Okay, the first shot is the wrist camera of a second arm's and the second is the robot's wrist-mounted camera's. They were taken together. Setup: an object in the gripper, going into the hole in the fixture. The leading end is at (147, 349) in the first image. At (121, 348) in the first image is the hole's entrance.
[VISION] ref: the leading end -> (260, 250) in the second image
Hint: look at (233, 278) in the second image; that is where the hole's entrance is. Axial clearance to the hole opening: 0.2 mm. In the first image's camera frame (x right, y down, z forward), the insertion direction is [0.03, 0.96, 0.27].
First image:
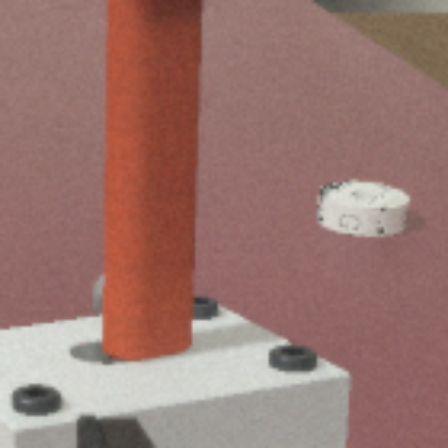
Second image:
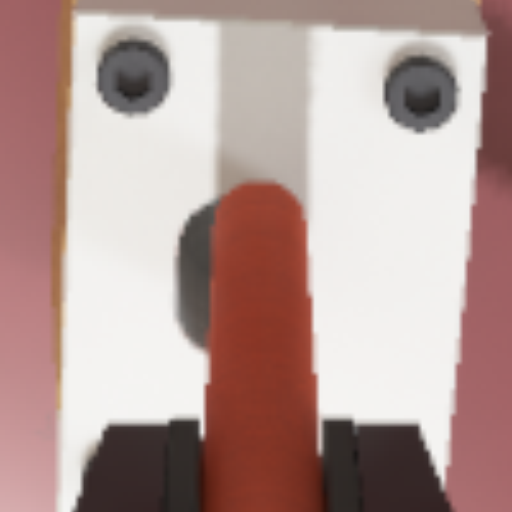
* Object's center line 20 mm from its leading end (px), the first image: (150, 215)
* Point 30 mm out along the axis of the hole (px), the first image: (124, 145)
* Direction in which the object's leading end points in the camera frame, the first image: [0.03, 0.96, 0.27]
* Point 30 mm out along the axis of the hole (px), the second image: (229, 415)
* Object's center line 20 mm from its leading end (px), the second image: (261, 334)
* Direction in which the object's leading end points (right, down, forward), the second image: [0.00, -0.30, 0.95]
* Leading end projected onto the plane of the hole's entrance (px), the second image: (260, 249)
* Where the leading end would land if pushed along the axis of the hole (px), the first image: (147, 350)
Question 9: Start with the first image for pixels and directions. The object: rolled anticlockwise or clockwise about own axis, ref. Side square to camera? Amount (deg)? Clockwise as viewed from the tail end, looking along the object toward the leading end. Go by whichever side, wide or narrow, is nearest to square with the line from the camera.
33° anticlockwise
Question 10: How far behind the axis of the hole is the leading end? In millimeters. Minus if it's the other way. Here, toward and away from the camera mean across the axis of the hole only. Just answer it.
-1
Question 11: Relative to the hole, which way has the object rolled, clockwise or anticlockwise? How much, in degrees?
4° anticlockwise
